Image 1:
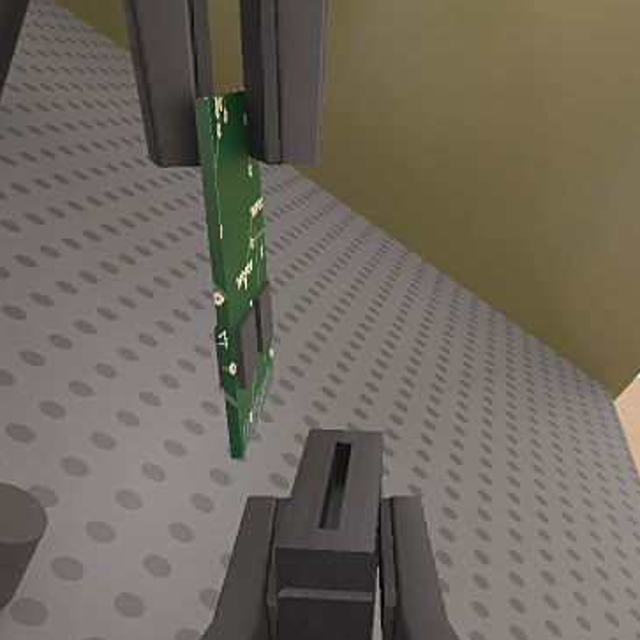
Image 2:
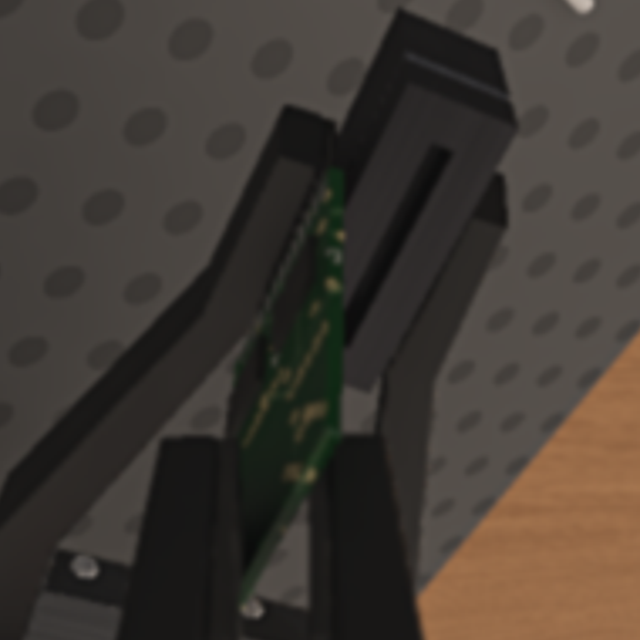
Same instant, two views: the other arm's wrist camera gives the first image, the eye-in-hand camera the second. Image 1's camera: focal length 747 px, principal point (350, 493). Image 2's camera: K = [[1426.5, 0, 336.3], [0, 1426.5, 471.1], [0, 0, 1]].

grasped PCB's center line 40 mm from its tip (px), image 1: (231, 138)
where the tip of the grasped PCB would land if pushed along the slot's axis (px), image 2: (286, 220)
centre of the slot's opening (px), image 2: (388, 251)

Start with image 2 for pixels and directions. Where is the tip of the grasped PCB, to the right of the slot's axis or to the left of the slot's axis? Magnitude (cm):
left, 1.2 cm

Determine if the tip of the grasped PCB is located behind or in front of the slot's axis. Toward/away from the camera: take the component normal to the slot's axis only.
in front

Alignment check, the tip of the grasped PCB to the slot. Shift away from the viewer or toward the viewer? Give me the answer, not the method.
away
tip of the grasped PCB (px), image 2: (286, 271)

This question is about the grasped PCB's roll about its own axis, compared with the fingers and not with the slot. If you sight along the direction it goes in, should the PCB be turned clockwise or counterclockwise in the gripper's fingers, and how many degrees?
Counterclockwise, 23.2 degrees

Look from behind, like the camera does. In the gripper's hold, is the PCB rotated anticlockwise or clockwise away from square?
It's rotated clockwise by 23.2 degrees.
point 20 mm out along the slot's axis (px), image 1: (337, 366)
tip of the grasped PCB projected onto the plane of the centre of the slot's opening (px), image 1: (258, 480)
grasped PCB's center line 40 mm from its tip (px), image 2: (272, 505)

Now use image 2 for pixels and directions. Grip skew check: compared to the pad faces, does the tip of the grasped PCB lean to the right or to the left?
right
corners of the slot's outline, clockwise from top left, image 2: (431, 142), (454, 151), (348, 348), (327, 341)
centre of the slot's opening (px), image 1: (337, 481)

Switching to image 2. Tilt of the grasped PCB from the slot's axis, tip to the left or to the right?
right

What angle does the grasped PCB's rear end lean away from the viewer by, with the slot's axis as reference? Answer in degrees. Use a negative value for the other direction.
+1.1
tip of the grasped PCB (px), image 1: (254, 416)
